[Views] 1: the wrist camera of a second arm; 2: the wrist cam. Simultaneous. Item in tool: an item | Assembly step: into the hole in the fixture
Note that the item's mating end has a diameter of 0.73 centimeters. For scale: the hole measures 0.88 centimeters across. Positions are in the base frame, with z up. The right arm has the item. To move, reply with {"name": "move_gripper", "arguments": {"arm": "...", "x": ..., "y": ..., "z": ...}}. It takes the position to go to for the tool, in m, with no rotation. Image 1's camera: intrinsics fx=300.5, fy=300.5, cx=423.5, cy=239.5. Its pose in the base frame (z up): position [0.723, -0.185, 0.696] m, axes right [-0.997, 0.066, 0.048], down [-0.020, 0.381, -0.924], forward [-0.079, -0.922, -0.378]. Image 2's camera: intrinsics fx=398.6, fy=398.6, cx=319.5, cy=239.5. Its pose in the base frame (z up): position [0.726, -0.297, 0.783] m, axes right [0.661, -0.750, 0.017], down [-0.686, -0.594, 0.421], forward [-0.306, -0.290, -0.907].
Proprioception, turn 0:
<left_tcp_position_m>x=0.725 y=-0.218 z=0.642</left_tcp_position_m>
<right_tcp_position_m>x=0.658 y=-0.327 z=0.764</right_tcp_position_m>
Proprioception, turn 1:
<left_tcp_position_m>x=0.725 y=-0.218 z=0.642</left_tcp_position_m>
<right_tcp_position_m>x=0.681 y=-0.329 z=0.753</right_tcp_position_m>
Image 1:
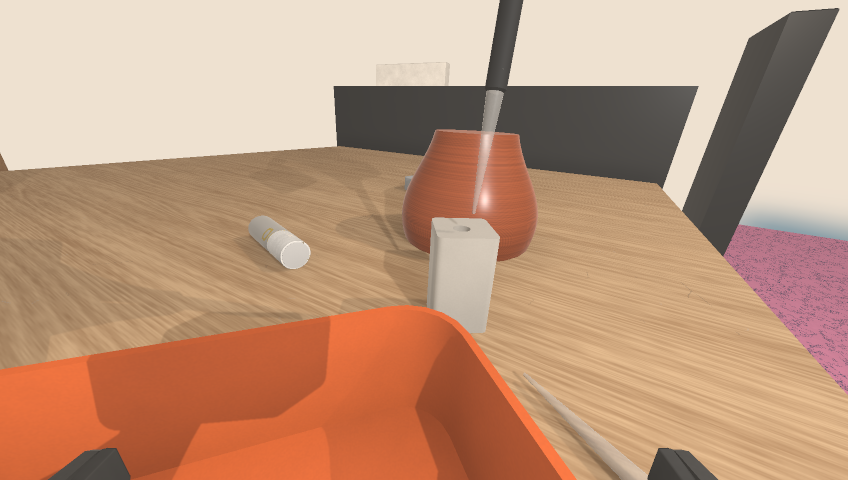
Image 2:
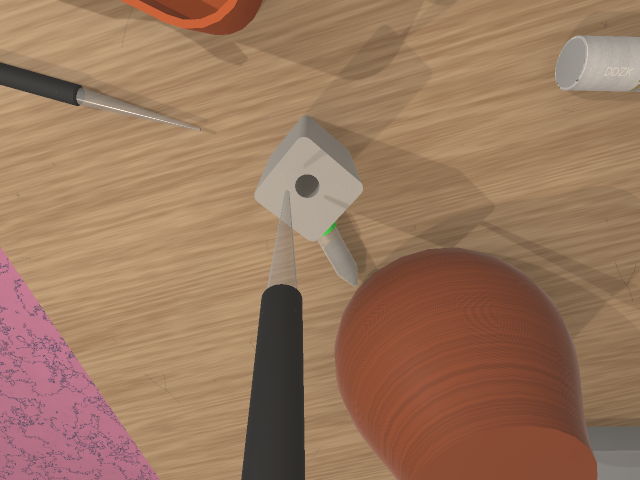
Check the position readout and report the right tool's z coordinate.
0.753
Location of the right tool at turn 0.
x=0.658 y=-0.327 z=0.764
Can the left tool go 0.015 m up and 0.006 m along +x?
{"name": "move_gripper", "arguments": {"arm": "left", "x": 0.731, "y": -0.218, "z": 0.657}}
